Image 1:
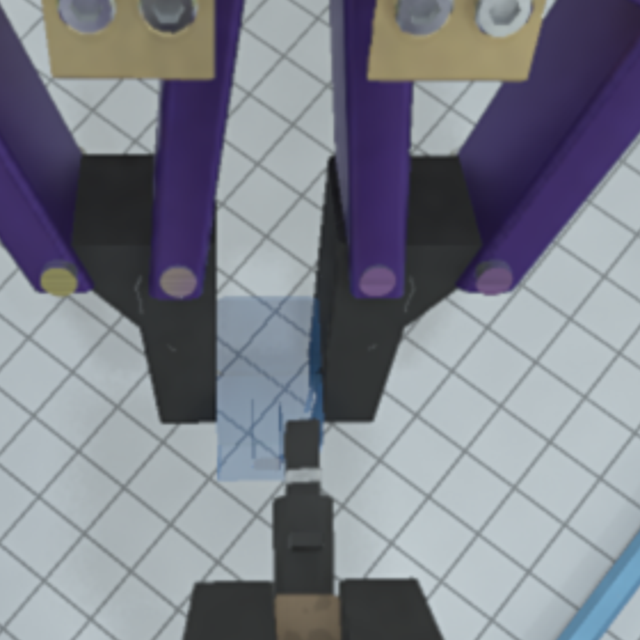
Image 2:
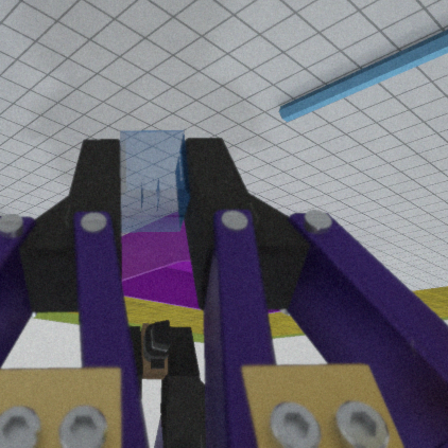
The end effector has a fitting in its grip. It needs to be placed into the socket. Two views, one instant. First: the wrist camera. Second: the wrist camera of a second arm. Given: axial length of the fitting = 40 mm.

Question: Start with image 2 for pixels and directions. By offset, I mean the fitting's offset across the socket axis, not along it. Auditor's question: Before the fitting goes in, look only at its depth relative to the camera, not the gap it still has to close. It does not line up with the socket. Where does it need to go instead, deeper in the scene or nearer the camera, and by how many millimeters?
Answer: Deeper in the scene, 30.6 mm

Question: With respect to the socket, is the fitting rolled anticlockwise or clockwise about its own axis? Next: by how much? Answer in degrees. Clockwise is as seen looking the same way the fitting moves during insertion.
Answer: 1 deg anticlockwise

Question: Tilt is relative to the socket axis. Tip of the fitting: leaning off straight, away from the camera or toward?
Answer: Away

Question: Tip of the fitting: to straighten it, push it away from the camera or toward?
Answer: Toward
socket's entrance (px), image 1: (267, 464)
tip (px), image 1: (301, 427)
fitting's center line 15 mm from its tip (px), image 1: (303, 547)
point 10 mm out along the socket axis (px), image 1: (269, 527)
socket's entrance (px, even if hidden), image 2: (149, 201)
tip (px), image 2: (162, 332)
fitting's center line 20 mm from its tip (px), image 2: (155, 346)
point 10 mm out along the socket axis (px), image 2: (147, 215)
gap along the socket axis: 6.3 mm
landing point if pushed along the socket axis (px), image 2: (163, 328)
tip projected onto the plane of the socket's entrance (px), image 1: (299, 378)

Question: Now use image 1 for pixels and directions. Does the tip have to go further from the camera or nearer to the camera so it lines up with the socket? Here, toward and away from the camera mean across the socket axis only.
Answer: further

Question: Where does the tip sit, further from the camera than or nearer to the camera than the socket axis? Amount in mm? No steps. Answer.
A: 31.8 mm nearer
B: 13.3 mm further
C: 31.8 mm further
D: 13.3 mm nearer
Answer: A
